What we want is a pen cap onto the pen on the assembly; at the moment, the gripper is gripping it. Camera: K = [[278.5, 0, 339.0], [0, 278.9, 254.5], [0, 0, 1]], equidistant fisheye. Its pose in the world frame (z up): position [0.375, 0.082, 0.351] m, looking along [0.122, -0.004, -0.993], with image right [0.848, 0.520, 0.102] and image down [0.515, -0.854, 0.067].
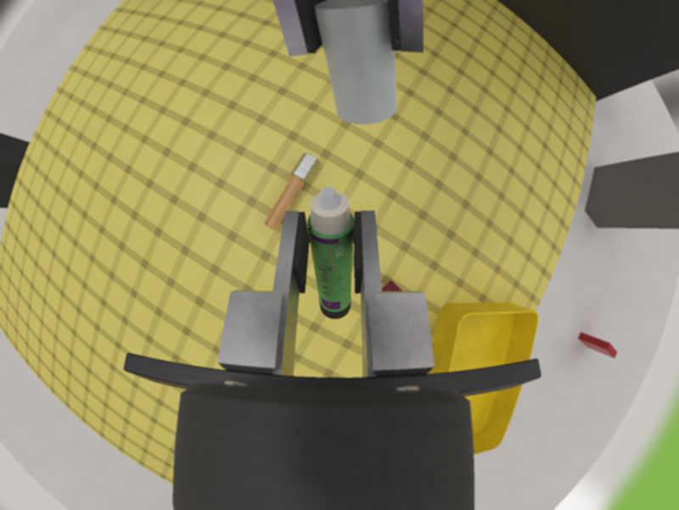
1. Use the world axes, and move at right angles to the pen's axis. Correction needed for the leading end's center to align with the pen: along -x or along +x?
-x

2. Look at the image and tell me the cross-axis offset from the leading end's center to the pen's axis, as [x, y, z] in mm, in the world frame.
[-7.3, -9.8, 2.5]

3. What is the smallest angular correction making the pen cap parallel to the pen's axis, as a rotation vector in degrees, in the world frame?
[-9, 1, -6]

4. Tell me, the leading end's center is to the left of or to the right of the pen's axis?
Right

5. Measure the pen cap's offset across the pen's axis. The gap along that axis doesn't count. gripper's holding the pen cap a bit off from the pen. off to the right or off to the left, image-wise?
to the right

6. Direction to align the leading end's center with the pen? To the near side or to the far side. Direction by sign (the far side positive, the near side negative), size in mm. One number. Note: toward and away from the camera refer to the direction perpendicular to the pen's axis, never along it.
-6.0

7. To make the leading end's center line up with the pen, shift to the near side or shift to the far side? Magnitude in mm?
Near side, 6.0 mm

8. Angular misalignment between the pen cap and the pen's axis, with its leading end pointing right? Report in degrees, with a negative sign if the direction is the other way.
+8

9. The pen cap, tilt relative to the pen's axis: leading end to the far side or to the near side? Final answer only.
Far side

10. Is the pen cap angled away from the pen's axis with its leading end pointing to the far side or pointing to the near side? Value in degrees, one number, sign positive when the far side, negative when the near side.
+8

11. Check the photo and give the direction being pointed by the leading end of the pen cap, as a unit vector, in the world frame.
[0.47, -0.33, -0.82]
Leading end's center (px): (366, 108)
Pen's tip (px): (329, 191)
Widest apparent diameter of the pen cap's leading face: 60 px
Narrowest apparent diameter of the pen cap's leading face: 31 px
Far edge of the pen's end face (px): (329, 186)
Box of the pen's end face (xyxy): [322, 186, 335, 195]
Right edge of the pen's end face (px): (335, 191)
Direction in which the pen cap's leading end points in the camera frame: [0.15, 0.47, 0.87]
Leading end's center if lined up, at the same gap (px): (325, 117)
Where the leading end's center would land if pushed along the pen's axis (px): (362, 179)
